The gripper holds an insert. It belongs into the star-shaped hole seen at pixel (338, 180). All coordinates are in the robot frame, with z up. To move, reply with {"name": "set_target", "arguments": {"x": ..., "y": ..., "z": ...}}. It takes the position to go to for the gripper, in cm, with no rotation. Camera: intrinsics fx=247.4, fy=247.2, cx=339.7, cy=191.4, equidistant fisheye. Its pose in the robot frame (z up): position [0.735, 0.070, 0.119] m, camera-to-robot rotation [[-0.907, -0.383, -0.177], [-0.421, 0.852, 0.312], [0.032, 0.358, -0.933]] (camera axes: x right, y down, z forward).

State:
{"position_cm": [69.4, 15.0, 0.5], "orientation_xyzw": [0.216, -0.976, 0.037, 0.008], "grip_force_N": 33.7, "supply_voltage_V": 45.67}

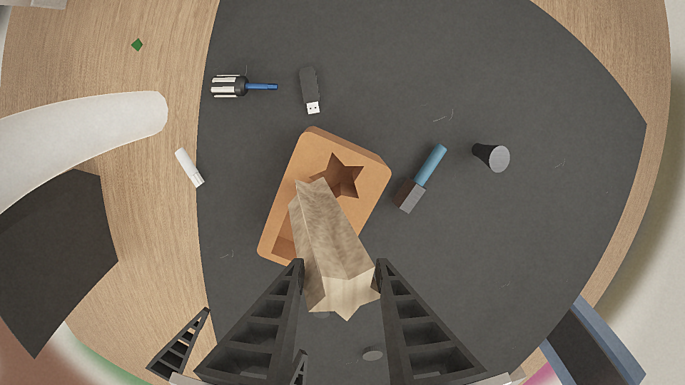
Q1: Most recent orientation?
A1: [0.216, -0.976, 0.037, 0.008]

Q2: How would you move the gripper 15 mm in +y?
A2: {"name": "set_target", "arguments": {"x": 69.4, "y": 16.5, "z": 0.5}}

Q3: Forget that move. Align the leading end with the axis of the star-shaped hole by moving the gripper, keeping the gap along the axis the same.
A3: {"name": "set_target", "arguments": {"x": 67.5, "y": 12.8, "z": 0.5}}
